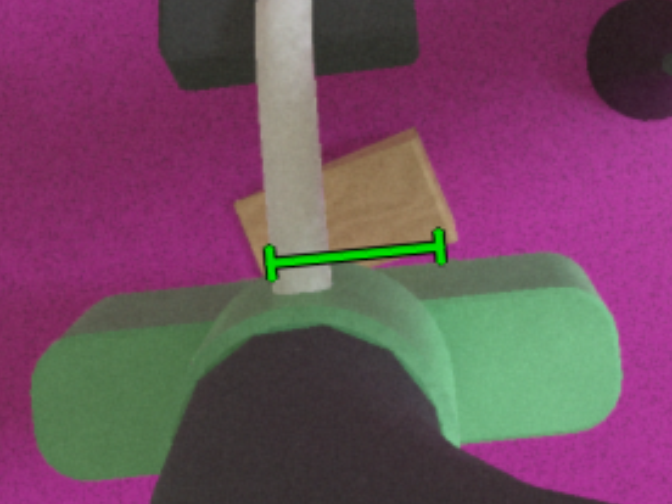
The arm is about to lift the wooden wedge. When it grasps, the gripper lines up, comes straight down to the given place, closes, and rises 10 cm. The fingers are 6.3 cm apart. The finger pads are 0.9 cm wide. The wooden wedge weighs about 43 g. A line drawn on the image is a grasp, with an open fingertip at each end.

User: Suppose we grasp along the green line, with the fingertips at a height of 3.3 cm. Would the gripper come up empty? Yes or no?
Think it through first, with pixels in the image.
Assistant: Open fingertips: (270, 263) and (439, 246)
Way in: a finger hits the wooden wedge at (451, 240).
Answer: Yes
